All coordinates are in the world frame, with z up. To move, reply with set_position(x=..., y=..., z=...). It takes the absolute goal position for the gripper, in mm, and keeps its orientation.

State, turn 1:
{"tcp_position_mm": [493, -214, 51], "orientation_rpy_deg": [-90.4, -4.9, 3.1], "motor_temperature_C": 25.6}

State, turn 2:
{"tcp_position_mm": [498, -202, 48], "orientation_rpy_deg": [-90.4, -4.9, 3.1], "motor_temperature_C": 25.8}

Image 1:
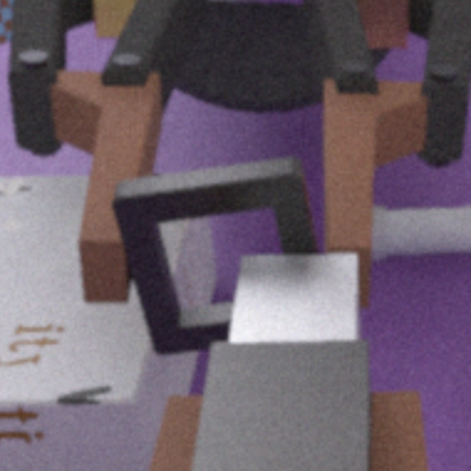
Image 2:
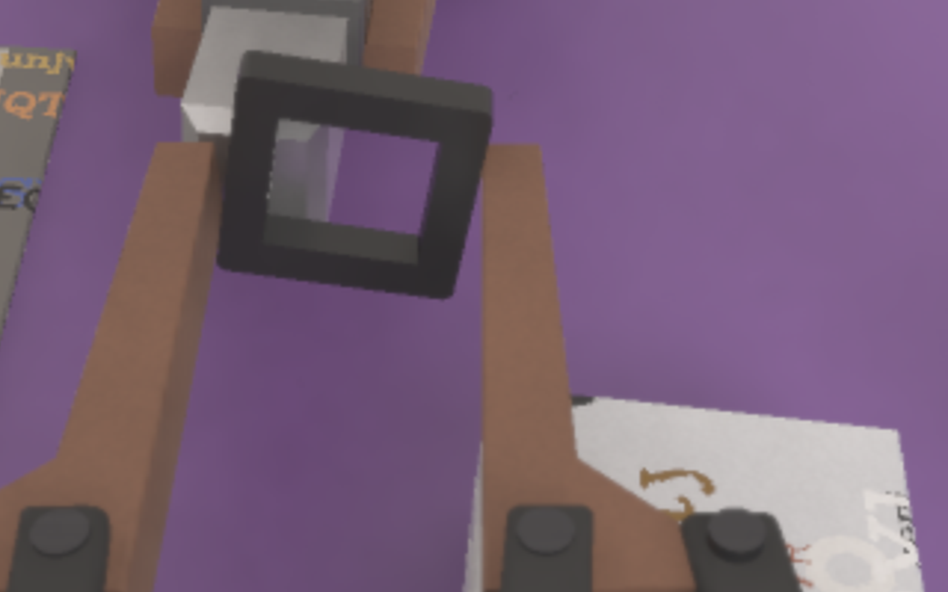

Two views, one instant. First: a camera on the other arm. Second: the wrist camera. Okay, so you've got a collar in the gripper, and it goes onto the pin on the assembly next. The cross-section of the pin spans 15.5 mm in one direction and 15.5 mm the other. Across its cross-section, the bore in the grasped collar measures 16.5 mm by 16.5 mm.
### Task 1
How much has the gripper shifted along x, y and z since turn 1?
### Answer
[5, 12, -3]
